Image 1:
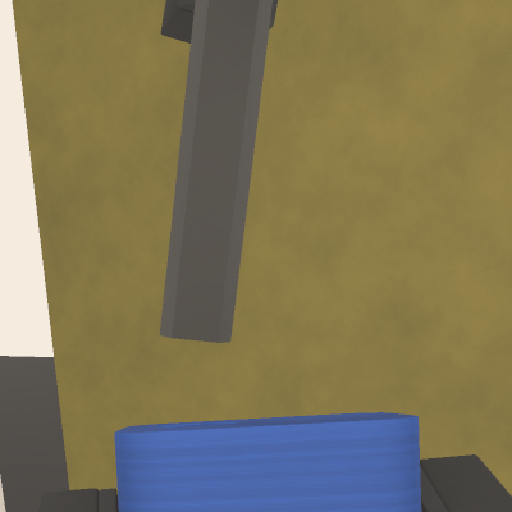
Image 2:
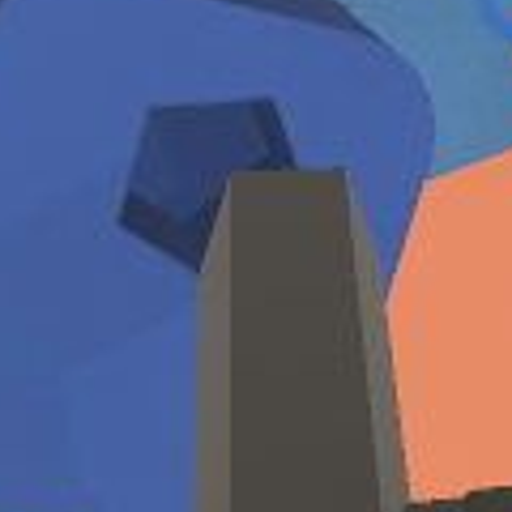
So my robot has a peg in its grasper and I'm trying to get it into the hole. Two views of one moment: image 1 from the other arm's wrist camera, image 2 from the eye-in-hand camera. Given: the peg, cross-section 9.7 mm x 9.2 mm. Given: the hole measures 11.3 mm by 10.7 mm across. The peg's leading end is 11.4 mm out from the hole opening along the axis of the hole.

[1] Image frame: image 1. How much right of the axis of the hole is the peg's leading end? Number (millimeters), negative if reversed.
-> 0.0
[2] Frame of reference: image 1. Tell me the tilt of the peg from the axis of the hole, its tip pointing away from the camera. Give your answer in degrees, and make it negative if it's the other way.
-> 5.9
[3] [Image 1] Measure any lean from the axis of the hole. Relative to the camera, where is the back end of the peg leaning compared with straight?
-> Toward the camera
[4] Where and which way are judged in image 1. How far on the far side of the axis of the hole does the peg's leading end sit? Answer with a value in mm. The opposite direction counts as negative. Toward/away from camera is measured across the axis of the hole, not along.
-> 2.5
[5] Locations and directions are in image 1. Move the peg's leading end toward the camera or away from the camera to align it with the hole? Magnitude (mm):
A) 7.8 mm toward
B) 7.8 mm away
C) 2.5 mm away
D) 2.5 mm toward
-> D
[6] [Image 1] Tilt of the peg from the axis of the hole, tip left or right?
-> left
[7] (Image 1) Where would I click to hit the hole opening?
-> (199, 424)
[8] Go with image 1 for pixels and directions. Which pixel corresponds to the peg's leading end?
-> (194, 339)
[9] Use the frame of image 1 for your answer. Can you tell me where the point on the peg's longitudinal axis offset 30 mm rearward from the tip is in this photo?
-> (221, 103)
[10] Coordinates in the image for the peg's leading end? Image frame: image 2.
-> (289, 241)
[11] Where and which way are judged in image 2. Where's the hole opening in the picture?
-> (215, 186)
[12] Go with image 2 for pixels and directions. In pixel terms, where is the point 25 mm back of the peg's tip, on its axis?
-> (299, 439)
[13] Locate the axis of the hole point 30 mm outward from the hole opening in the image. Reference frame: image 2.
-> (303, 322)
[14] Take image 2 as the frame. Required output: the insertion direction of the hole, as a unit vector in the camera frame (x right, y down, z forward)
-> [0.01, -0.33, 0.95]
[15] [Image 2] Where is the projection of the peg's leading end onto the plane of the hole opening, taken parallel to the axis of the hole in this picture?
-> (256, 195)
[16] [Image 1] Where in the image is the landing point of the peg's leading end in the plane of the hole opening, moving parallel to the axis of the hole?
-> (199, 423)
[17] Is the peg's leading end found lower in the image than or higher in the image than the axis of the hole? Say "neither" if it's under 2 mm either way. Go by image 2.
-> neither
